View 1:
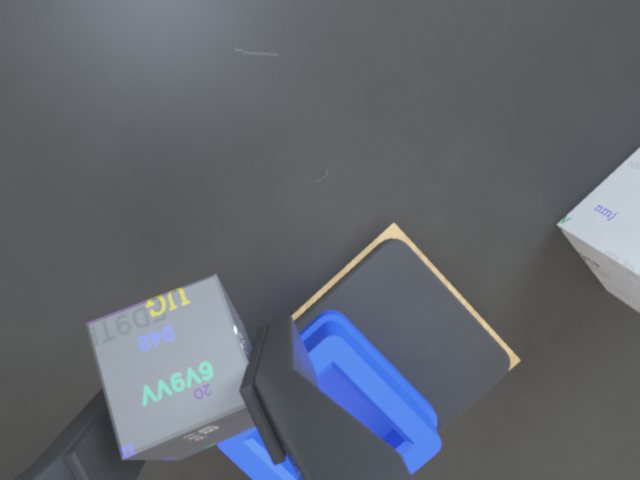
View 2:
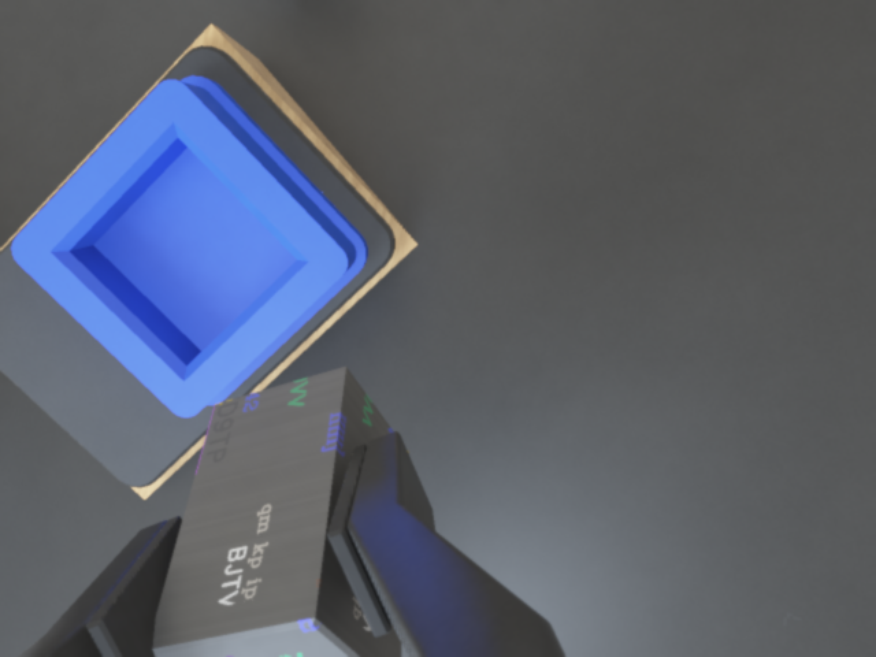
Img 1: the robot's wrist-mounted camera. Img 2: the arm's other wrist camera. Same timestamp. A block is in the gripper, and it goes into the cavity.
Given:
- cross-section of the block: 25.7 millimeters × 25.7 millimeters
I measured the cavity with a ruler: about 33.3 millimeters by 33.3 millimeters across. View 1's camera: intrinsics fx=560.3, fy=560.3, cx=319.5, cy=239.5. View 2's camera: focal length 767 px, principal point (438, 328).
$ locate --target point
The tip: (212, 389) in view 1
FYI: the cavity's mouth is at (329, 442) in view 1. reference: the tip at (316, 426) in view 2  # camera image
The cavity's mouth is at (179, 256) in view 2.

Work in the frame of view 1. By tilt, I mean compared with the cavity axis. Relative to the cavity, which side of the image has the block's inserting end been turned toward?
Right
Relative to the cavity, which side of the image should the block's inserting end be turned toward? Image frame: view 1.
Left
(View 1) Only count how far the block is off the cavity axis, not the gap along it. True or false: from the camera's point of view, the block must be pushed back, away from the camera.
True
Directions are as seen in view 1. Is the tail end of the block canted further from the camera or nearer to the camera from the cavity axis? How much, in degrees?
nearer, 31.4 degrees
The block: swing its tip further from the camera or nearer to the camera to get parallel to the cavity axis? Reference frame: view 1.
nearer
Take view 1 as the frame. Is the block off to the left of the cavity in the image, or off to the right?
It's off to the left.
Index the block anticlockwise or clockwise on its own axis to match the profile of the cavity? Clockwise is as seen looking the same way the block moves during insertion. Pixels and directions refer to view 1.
anticlockwise
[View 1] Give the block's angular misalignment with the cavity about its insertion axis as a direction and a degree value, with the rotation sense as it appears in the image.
clockwise 21.0 deg
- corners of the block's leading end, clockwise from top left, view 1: (153, 363), (241, 328), (274, 416), (181, 456)
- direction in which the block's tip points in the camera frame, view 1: [-0.01, 0.37, 0.93]
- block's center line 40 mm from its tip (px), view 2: (282, 646)
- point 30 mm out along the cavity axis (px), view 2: (113, 280)
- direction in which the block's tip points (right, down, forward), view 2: [0.01, -0.70, 0.72]
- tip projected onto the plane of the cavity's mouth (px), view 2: (335, 390)
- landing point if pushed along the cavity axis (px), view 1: (224, 356)
